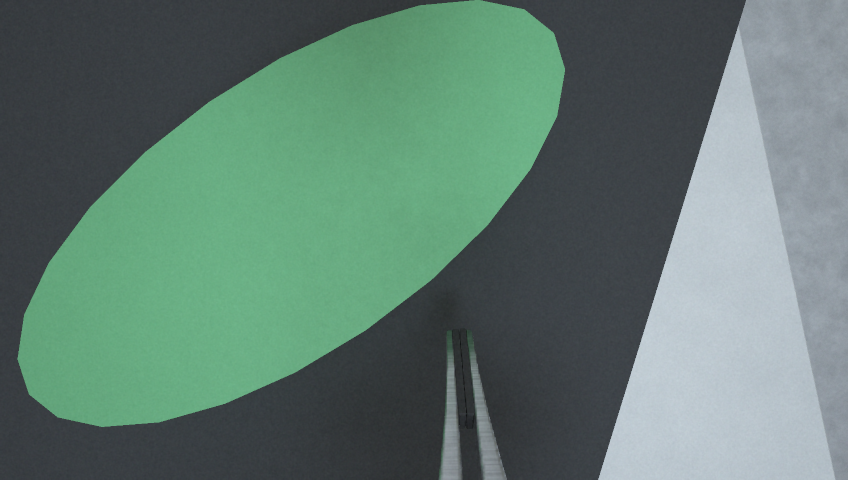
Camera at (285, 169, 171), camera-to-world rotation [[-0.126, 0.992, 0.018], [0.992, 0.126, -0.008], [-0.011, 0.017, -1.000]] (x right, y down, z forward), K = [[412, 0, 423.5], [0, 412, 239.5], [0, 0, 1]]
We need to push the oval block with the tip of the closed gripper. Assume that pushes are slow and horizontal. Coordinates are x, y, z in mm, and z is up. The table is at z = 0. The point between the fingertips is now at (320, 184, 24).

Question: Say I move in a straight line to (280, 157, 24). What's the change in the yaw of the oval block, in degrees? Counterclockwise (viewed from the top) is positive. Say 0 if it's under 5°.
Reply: 14
